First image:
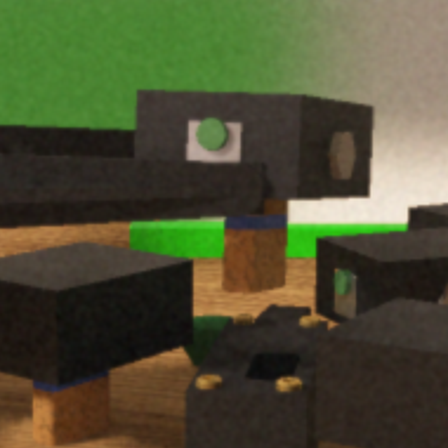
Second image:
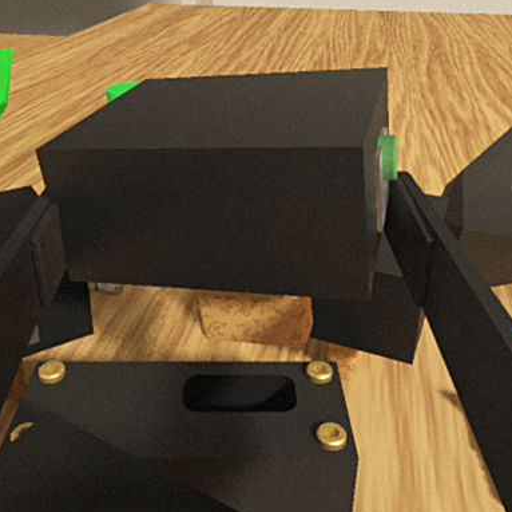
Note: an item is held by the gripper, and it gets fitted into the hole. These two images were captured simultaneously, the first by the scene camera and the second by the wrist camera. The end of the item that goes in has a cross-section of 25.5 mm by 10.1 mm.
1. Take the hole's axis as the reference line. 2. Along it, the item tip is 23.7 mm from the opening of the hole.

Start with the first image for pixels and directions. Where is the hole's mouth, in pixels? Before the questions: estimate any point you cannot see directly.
(273, 365)
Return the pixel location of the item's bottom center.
(254, 288)
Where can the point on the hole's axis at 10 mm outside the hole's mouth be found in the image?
(273, 332)
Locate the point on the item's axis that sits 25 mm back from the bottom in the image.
(257, 201)
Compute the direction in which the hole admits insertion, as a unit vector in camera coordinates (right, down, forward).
[-0.03, 0.99, 0.14]
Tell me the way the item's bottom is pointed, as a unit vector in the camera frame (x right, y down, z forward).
[-0.04, 1.00, 0.02]
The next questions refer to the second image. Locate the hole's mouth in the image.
(239, 392)
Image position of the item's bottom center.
(257, 330)
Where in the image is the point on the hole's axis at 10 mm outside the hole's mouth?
(239, 361)
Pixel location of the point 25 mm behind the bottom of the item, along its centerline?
(244, 236)
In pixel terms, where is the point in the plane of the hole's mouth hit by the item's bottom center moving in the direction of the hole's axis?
(255, 407)
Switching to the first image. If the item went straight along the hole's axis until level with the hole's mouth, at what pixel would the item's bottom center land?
(253, 369)
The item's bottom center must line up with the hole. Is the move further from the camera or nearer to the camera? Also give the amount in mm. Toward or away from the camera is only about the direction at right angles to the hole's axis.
3.3 mm further
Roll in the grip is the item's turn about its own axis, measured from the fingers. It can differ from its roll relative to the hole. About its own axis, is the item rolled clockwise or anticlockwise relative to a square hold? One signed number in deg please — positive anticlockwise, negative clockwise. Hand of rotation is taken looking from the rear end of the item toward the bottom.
-17.2
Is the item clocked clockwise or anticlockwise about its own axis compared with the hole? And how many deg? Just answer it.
17.2° clockwise
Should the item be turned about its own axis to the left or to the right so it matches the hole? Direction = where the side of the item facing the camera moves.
right
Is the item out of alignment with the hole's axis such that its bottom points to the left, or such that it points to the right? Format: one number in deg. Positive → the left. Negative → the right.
1.3
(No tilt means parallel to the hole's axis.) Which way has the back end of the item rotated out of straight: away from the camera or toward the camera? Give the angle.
Away from the camera, 7.0°
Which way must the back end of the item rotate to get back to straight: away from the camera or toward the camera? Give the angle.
Toward the camera, 7.0°
